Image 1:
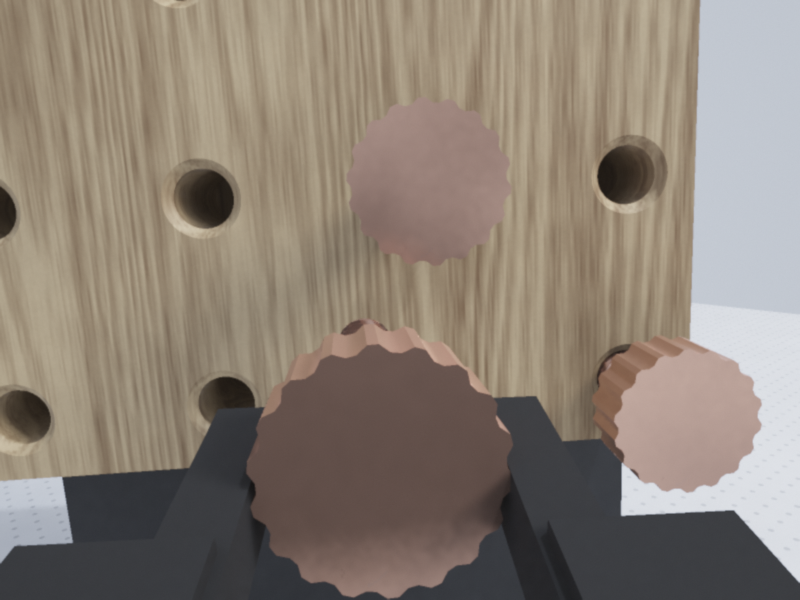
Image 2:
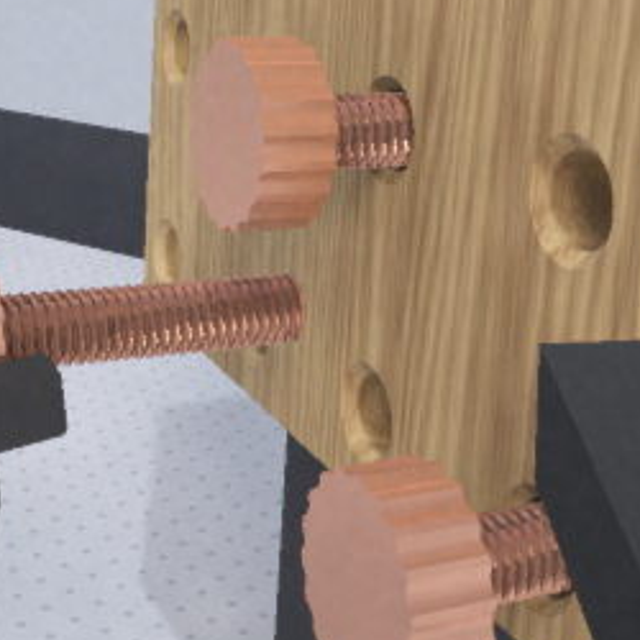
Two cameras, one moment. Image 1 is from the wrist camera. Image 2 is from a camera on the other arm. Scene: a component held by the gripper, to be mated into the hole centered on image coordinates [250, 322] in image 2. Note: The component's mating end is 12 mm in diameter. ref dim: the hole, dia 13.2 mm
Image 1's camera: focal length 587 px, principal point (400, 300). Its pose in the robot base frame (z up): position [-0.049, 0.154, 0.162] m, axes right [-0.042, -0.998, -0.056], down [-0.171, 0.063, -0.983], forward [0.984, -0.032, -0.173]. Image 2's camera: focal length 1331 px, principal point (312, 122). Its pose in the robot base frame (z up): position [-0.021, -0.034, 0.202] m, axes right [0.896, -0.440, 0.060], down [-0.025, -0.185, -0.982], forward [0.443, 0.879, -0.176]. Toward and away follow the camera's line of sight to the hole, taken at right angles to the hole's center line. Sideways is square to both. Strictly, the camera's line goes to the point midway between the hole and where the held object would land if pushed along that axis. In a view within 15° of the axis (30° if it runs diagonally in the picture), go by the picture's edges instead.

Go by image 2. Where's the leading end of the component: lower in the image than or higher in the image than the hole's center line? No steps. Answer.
Higher
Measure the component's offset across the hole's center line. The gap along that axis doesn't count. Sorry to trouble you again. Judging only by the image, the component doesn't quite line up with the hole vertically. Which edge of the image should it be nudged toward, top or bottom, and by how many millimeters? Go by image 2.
Bottom, 2.0 mm
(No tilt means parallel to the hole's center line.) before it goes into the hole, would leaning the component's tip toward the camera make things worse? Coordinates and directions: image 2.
no
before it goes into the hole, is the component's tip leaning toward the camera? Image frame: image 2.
no
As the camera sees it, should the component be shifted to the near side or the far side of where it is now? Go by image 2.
the far side
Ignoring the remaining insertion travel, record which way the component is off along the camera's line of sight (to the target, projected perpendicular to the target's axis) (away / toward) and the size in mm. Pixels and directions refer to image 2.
Toward, 36.4 mm
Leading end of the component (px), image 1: (364, 344)
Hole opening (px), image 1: (224, 406)
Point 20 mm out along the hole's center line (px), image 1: (199, 441)
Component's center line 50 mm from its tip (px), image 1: (376, 427)
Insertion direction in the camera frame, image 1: [-0.04, -0.17, 0.98]
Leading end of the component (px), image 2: (291, 307)
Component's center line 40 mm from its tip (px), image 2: (61, 328)
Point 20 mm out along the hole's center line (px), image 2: (152, 332)
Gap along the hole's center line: 7.9 mm
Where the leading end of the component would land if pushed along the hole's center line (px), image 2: (333, 303)
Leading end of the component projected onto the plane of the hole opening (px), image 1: (365, 335)
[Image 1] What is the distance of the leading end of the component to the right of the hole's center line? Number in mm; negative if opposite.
+22.3
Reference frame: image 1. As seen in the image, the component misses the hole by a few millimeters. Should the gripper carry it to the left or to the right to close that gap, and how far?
To the left, 22.3 mm
